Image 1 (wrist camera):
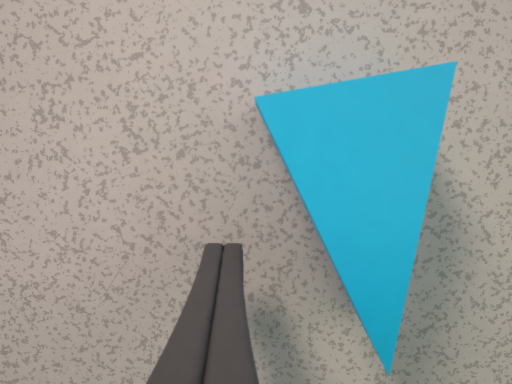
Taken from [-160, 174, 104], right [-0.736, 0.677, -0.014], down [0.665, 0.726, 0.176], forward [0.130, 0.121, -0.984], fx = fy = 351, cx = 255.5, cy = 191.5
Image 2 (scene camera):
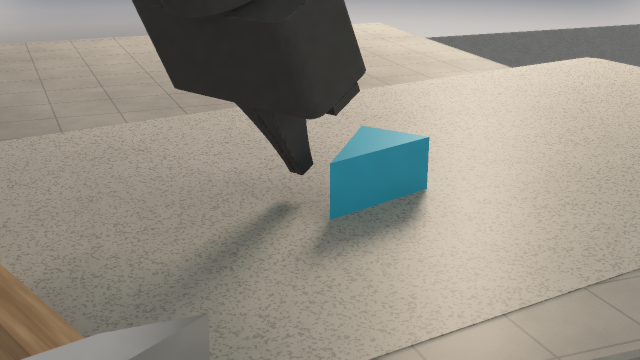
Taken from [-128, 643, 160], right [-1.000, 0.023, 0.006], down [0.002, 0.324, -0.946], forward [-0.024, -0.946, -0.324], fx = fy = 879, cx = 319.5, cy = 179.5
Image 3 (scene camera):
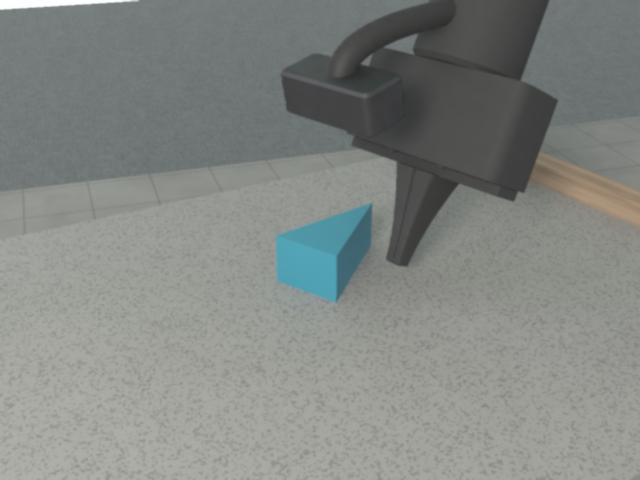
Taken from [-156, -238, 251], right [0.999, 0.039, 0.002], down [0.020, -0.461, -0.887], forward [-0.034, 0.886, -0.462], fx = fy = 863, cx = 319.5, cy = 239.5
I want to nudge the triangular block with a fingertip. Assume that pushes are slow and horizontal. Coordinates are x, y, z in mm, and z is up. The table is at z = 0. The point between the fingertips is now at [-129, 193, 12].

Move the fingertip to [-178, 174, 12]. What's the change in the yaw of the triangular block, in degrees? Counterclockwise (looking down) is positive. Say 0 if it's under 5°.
-31

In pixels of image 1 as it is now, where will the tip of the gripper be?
[316, 76]

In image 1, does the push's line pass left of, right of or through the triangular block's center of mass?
Left of it

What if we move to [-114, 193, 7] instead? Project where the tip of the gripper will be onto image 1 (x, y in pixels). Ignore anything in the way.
[188, 282]
